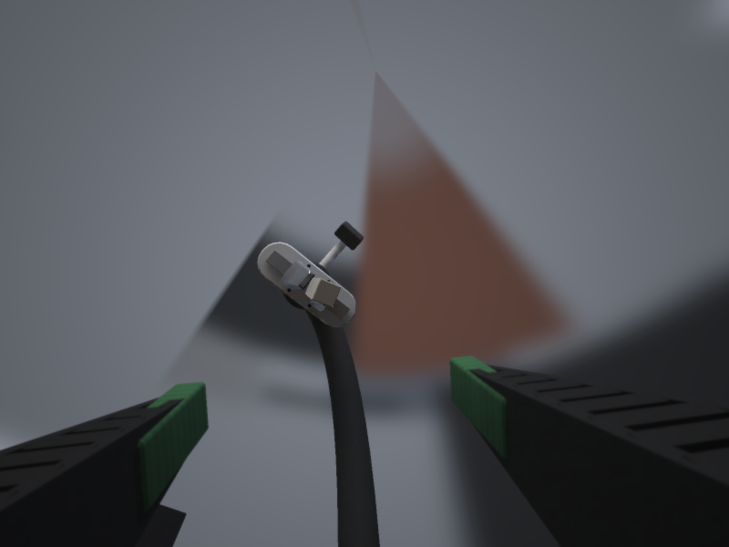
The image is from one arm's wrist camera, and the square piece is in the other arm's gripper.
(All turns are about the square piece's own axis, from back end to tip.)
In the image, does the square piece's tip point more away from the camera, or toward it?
Toward
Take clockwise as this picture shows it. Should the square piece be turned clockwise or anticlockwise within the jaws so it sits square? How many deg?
16 deg clockwise
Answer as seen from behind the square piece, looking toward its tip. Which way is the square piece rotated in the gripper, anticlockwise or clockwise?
Clockwise
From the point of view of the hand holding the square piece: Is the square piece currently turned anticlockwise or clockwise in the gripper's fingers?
Clockwise
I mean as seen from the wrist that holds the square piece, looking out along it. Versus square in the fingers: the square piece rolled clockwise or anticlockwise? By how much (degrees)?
16 deg clockwise
